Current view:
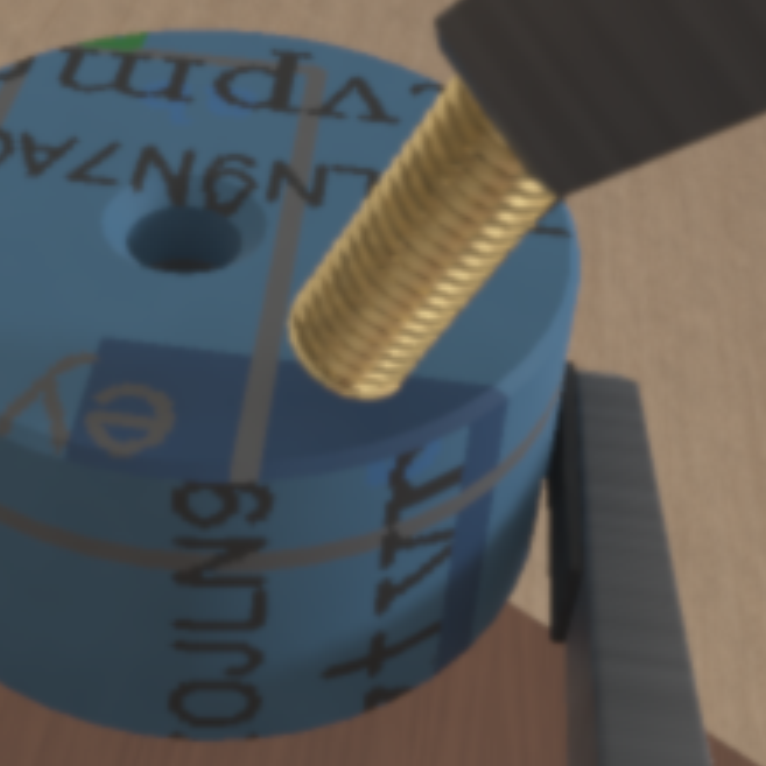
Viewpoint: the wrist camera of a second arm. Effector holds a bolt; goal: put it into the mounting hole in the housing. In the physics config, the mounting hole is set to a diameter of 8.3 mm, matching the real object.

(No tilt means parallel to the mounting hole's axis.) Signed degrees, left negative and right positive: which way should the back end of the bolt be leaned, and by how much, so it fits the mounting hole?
-20°
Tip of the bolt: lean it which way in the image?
Right
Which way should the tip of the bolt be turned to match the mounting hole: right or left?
Right
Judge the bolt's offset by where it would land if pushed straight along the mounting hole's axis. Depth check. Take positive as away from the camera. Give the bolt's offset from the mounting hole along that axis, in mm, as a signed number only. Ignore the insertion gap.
-16
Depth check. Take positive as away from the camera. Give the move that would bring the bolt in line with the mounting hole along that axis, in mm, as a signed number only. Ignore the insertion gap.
+16
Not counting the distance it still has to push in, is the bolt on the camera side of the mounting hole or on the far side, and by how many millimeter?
On the camera side, 16 mm.
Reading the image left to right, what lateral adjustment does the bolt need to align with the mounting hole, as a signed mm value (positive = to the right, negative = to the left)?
-11 mm
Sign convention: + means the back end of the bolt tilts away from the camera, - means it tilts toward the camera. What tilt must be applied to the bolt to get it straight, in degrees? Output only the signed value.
+13
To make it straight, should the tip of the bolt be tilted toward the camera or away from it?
The tip should be tilted 13° toward the camera.
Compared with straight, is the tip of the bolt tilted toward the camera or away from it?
The tip is tilted 13° away from the camera.
